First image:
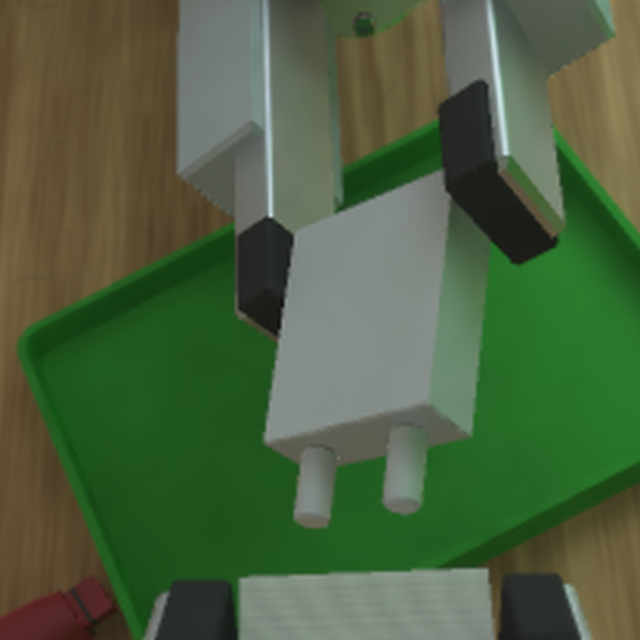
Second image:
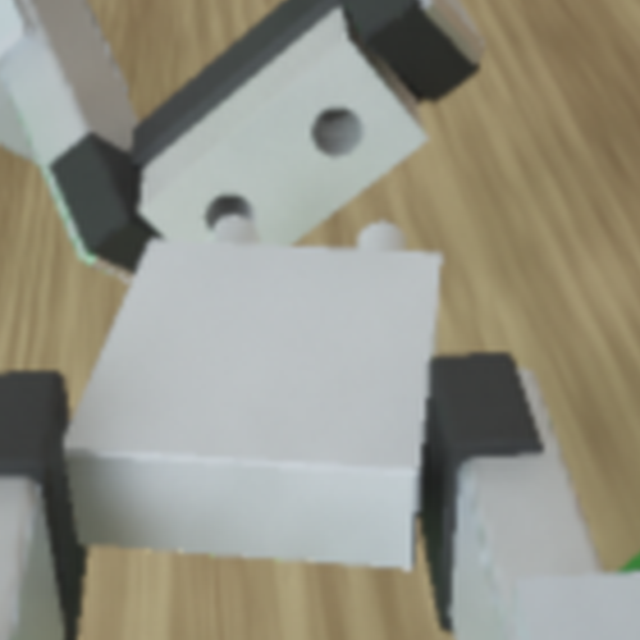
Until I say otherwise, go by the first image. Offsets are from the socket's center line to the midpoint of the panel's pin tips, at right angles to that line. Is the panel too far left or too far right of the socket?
left
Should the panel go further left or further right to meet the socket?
right
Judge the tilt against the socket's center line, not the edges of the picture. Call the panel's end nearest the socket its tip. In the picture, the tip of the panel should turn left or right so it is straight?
right
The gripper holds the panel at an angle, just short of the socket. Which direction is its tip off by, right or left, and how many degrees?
Left, 9 degrees
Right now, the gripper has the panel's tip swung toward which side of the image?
Left
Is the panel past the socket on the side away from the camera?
Yes
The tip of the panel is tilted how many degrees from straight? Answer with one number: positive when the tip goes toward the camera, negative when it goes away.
-4°
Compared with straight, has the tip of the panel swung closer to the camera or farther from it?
farther
